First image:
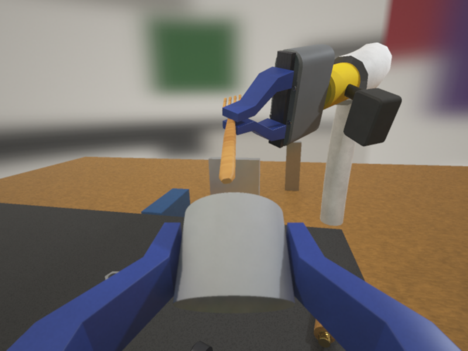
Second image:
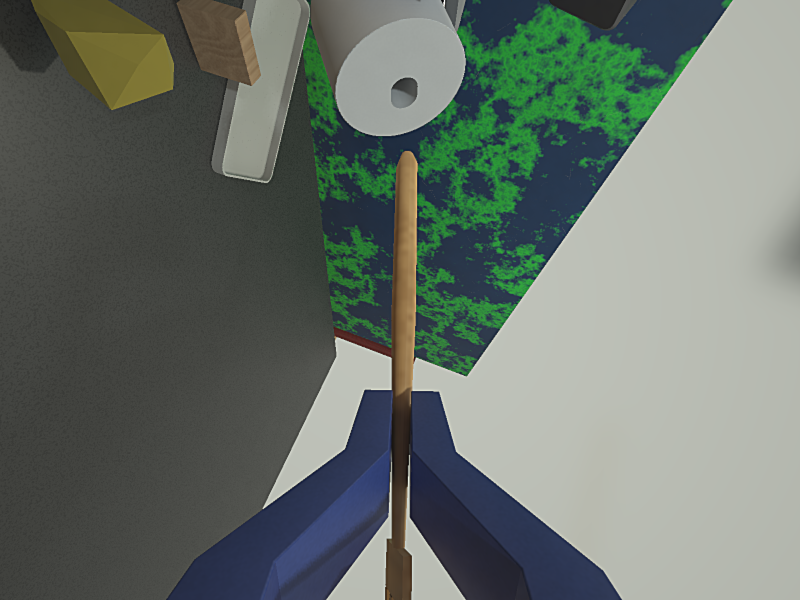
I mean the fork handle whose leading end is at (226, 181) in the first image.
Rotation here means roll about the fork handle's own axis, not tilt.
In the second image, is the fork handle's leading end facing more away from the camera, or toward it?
Away

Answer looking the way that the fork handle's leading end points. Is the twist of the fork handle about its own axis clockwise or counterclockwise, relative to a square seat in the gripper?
Clockwise

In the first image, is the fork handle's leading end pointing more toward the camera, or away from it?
Toward

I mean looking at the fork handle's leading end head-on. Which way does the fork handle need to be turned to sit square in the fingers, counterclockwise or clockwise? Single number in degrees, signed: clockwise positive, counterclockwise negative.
13

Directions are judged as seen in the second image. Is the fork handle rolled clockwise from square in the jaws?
Yes
